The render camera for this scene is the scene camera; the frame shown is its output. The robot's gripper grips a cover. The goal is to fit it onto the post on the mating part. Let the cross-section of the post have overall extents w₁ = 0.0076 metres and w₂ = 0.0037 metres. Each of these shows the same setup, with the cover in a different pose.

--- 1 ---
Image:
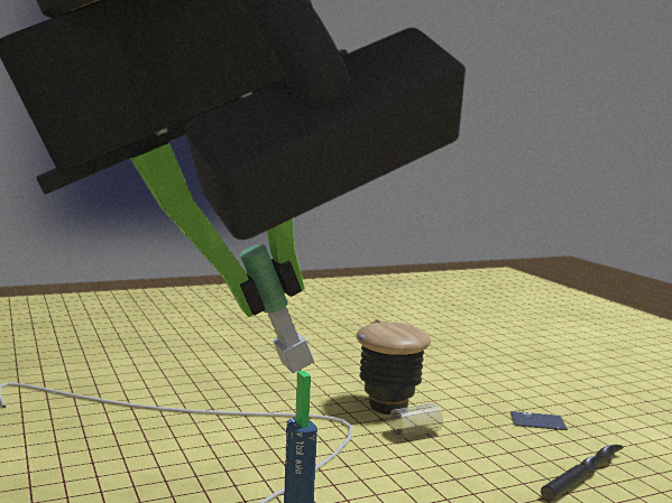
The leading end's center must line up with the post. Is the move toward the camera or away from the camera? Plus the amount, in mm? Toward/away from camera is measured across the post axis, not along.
away, 2.7 mm
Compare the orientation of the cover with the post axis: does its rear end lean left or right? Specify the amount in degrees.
left, 21°
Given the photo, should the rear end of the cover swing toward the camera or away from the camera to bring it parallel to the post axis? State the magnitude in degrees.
away, 10°
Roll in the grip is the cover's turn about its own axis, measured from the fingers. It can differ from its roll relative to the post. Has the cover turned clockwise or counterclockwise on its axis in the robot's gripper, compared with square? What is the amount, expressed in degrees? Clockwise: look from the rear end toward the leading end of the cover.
0°
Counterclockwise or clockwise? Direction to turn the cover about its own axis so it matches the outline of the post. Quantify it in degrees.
counterclockwise, 2°
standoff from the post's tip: 6.2 mm

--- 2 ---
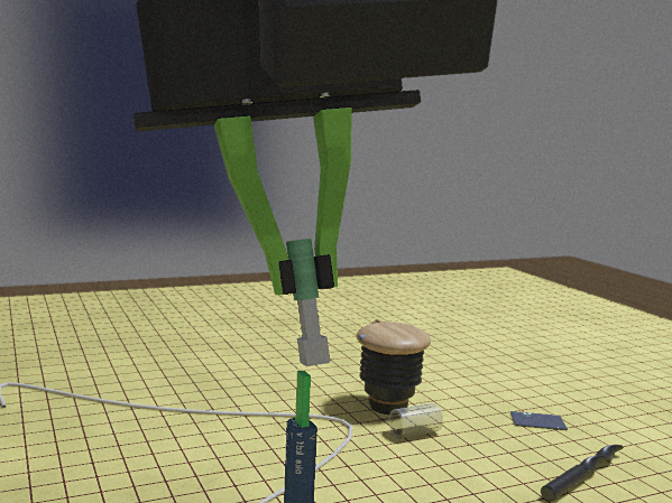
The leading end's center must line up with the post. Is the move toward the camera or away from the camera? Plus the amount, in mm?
toward, 2.3 mm
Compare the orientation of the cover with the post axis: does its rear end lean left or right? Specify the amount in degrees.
left, 10°
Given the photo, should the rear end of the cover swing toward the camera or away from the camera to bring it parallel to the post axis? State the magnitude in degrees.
toward, 12°
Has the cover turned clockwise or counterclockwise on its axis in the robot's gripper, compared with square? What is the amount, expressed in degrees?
clockwise, 2°
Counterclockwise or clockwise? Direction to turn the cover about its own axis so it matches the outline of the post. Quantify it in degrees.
counterclockwise, 12°
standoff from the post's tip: 4.4 mm

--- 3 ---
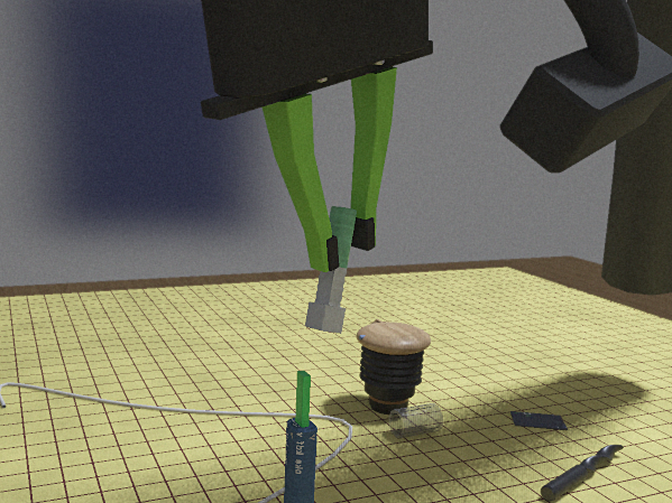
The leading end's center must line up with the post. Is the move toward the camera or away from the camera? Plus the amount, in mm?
toward, 9.0 mm
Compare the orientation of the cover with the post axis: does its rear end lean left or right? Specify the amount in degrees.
right, 7°
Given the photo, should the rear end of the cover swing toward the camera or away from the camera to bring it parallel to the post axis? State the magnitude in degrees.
toward, 14°
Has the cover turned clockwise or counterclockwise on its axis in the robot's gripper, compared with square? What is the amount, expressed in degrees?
clockwise, 14°
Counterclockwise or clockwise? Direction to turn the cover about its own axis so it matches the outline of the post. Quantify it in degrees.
clockwise, 6°
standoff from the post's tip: 18.0 mm

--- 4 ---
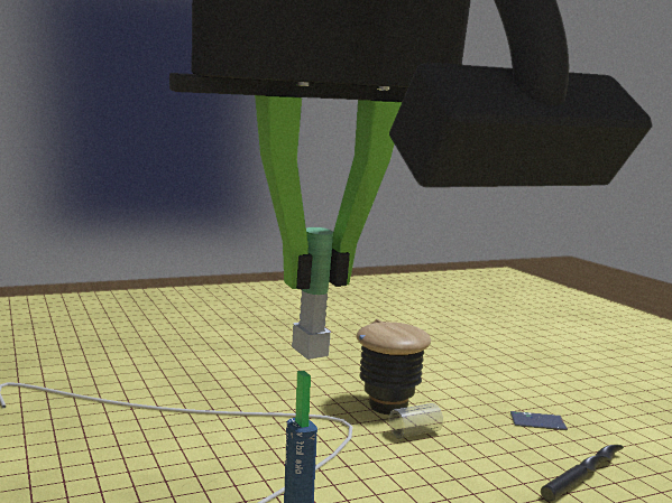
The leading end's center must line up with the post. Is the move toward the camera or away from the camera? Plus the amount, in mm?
toward, 2.3 mm
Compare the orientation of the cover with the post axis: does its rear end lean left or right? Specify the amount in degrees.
right, 2°
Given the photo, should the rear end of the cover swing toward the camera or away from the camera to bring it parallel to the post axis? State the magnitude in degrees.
away, 4°
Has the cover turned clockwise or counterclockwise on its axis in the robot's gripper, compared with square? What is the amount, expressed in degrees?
counterclockwise, 5°
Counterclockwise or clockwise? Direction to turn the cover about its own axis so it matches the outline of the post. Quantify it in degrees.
clockwise, 5°
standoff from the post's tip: 9.6 mm

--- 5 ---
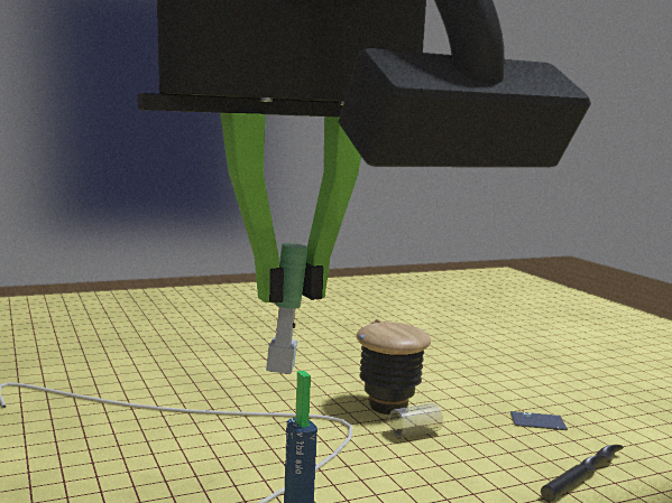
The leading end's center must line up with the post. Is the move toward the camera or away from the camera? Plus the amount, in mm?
toward, 0.7 mm
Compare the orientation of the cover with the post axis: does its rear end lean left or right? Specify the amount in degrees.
right, 5°
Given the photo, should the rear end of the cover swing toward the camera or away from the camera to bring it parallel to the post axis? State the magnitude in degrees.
toward, 2°
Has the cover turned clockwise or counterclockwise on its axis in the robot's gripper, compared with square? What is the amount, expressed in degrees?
clockwise, 30°
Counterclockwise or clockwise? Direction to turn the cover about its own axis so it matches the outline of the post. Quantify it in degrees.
counterclockwise, 30°
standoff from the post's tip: 2.0 mm

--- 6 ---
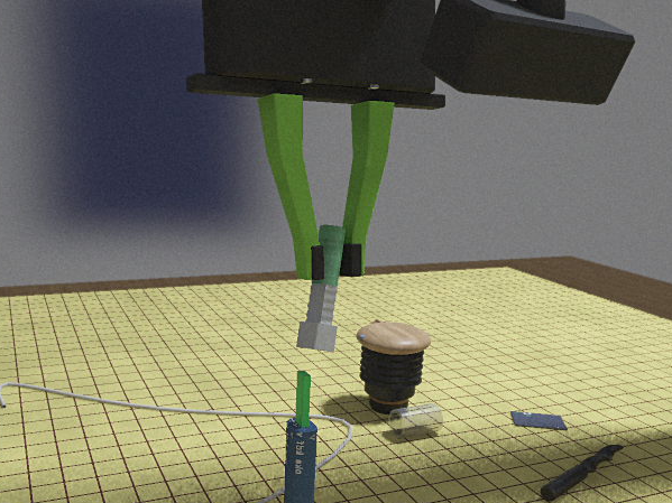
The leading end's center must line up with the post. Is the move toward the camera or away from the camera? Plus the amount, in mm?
toward, 1.9 mm
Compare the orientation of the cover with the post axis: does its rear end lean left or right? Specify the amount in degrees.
right, 6°
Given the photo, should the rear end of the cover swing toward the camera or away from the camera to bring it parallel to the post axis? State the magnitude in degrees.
toward, 19°
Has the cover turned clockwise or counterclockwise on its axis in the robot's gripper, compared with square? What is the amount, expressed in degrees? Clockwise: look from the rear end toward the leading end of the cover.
counterclockwise, 2°
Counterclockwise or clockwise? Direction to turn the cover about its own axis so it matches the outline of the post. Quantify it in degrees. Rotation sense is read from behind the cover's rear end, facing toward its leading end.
clockwise, 7°
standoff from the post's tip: 10.8 mm

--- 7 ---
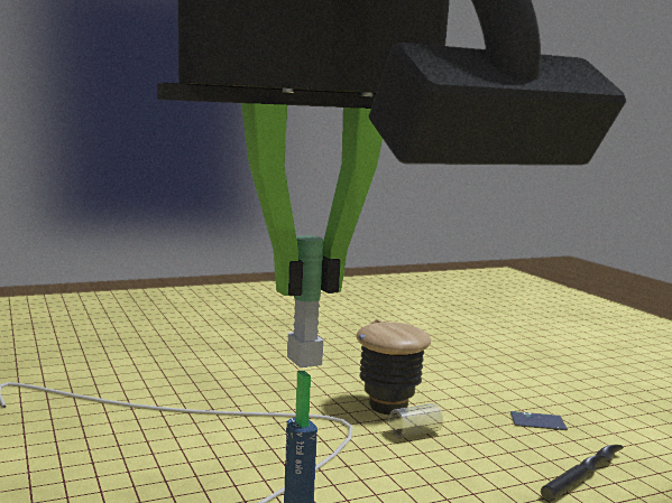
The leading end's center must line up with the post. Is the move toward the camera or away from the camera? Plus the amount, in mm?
0.0 mm
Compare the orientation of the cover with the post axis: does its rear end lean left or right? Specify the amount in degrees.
0°
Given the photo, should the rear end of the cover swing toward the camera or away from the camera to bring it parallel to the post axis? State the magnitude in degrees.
0°
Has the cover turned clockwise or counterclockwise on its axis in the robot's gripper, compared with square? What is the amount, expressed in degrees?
0°
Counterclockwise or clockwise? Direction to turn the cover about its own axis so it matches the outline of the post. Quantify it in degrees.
0°
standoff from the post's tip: 5.8 mm
